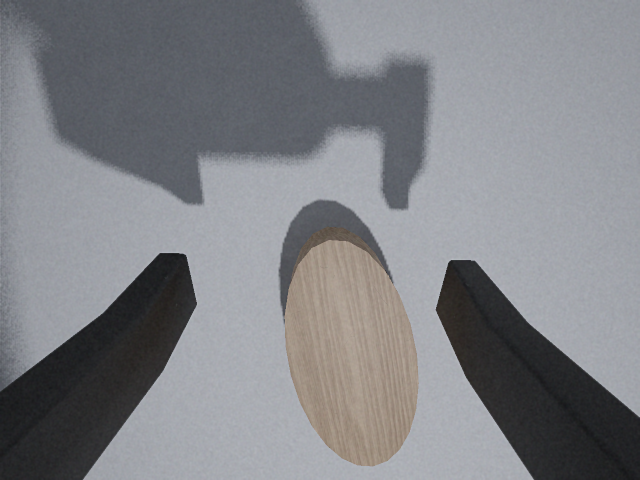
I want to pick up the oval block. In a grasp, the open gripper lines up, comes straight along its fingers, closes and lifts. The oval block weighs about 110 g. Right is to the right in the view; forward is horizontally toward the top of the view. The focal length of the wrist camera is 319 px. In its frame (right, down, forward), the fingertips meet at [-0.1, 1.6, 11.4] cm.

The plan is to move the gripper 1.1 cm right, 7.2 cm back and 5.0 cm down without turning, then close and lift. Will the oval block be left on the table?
No.

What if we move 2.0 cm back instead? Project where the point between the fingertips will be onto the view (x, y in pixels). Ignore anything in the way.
[317, 333]

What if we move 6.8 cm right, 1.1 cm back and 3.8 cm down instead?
[458, 274]
